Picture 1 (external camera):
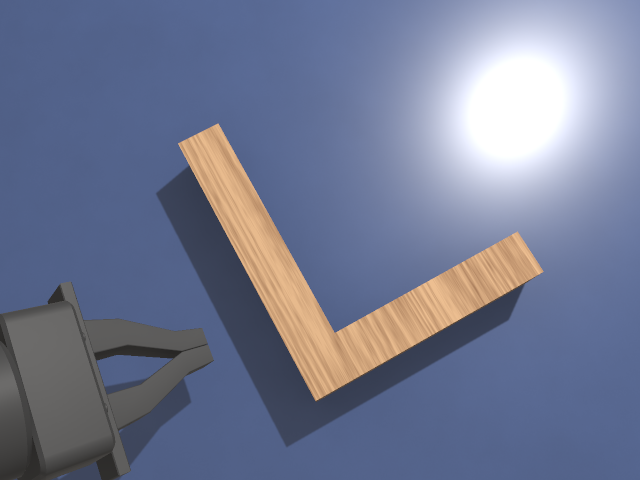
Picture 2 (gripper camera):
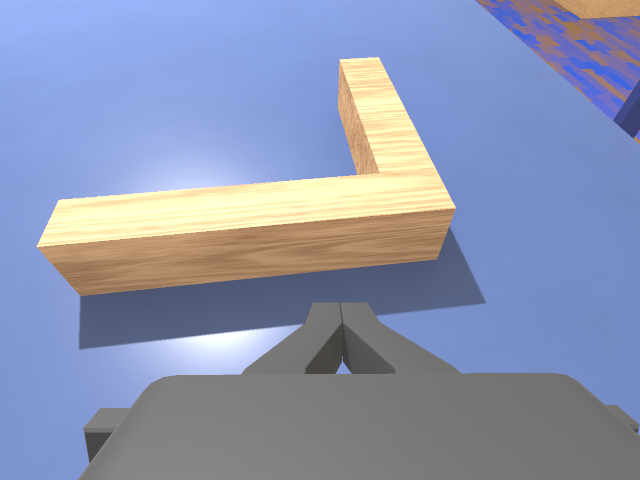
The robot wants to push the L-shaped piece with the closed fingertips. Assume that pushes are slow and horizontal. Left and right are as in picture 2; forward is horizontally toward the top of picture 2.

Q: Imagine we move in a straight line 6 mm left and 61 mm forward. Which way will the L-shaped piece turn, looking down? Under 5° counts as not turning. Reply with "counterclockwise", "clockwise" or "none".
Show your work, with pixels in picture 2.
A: The push goes from (339, 320) to (320, 199).
In picture 2, it goes mostly up.
The center of mass is at (315, 183). Projected to the push's height, it's at (315, 171).
The push's line passes through the center of mass.
Pushing up, through the center of mass, slides it with almost no turn.
Answer: none
